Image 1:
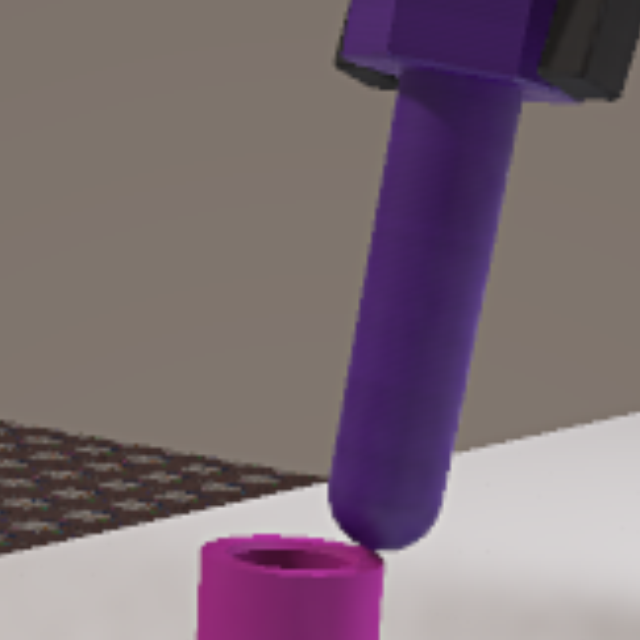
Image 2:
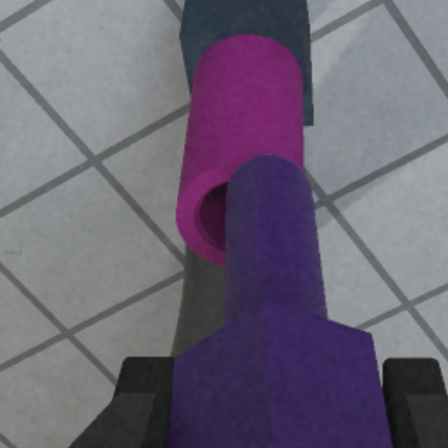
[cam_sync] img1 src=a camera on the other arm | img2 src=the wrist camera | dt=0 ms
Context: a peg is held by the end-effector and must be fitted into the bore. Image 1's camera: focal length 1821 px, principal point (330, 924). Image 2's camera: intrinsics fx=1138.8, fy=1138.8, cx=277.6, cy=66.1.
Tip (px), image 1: (375, 549)
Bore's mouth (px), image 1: (292, 554)
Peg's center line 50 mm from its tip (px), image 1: (459, 99)
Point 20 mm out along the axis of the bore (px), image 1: (303, 380)
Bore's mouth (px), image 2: (240, 217)
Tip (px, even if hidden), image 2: (267, 176)
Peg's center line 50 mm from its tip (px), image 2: (279, 379)
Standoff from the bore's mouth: 1 mm
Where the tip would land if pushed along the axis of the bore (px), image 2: (267, 174)
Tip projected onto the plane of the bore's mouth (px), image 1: (374, 555)
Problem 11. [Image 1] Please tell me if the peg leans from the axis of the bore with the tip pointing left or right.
Left
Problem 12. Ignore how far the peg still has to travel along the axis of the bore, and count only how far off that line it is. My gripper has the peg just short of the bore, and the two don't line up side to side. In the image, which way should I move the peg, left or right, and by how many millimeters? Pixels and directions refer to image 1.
Left, 10 mm
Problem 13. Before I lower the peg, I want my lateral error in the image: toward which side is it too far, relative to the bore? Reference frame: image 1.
The right.
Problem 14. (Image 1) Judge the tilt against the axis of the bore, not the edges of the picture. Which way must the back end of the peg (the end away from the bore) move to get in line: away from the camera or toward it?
Toward it
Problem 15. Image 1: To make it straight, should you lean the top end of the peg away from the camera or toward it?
toward
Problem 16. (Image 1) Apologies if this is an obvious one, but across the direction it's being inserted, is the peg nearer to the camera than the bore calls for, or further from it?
further
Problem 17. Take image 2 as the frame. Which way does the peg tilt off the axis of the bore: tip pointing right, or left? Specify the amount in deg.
Left, 2.1 degrees
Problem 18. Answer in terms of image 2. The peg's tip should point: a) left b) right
b
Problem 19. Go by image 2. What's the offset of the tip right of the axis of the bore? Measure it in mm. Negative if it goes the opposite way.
4
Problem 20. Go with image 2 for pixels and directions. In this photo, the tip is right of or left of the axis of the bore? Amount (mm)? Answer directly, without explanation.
Right, 4 mm
